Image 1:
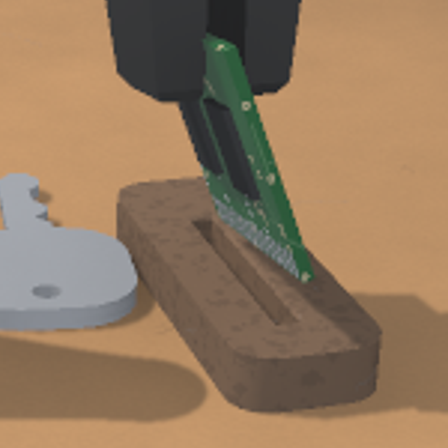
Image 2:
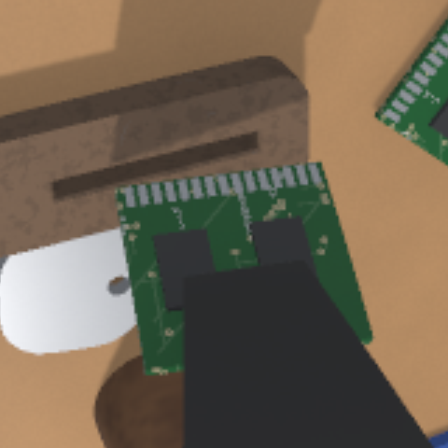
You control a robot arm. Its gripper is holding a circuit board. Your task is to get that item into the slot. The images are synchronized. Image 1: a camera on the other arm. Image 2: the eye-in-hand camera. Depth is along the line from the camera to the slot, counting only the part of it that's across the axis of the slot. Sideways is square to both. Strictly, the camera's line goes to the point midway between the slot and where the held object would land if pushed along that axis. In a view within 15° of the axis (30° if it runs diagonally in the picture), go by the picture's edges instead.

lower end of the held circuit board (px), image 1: (264, 247)
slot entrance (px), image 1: (242, 265)
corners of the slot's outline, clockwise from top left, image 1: (191, 217), (212, 215), (301, 320), (278, 323)
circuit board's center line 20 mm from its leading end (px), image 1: (214, 105)
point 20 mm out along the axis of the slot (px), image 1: (251, 125)
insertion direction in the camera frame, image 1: [-0.02, 0.91, 0.42]
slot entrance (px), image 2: (159, 165)
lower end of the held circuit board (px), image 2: (218, 176)
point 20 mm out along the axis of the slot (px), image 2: (204, 240)
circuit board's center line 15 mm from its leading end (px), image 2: (239, 260)
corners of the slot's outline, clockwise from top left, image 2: (53, 183), (259, 132), (259, 149), (55, 200)
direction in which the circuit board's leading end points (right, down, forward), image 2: [-0.08, -0.83, 0.55]
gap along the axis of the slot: 6.1 mm
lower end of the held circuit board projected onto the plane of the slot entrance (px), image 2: (204, 155)
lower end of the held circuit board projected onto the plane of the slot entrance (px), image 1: (261, 289)

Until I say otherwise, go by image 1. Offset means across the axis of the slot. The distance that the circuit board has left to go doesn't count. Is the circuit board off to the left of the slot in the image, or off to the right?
It's off to the right.

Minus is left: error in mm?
2.6 mm

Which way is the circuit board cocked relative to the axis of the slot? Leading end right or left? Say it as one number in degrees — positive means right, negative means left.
21

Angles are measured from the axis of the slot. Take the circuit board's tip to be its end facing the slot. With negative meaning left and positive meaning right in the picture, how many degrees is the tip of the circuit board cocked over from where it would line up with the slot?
21°

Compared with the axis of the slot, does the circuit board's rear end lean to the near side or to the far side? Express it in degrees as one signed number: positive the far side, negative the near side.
1

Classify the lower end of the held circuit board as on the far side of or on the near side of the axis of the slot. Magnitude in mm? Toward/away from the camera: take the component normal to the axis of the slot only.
near side, 6.9 mm

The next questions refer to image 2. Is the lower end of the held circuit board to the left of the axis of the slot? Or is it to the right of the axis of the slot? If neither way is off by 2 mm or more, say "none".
right

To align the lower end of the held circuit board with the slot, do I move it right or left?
left

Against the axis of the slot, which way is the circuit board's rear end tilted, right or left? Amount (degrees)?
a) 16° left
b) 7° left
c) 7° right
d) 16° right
a

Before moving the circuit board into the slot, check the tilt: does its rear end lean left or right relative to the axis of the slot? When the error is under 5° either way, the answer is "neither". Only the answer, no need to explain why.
left
